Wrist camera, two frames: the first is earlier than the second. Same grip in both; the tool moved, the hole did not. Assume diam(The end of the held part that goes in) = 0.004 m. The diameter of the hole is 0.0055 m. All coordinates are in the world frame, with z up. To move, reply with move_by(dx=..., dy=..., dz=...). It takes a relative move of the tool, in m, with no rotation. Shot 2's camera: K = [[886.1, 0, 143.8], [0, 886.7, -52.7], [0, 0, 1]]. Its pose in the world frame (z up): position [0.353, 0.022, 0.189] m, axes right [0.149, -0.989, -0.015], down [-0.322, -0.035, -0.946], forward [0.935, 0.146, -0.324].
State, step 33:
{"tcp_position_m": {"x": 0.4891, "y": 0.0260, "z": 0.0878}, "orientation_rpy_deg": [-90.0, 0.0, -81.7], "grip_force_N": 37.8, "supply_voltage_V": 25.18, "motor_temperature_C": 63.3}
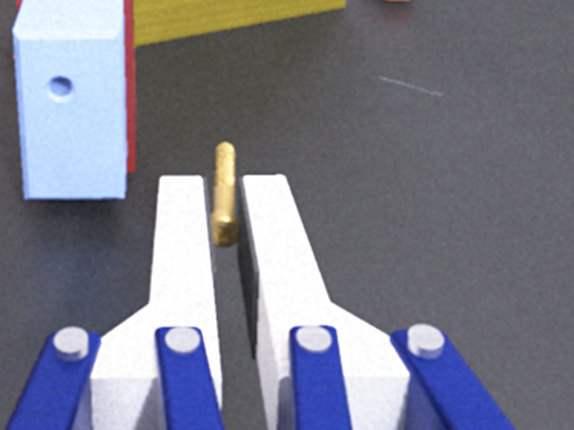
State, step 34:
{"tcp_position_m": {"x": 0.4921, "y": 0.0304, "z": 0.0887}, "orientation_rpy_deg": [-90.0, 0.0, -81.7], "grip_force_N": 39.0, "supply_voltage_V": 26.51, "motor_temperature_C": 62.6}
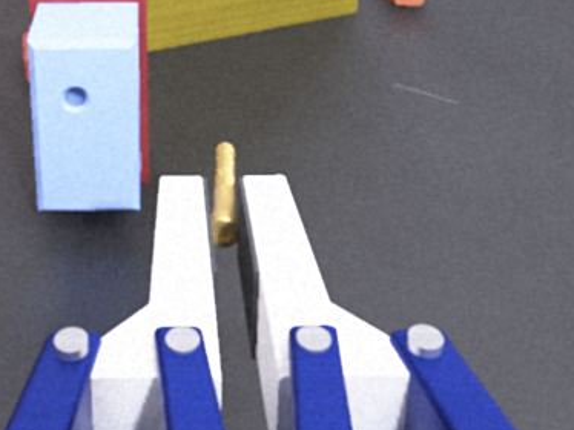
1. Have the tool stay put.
move_by(dx=0.0000, dy=0.0000, dz=0.0000)

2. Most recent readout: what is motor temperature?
62.6 C
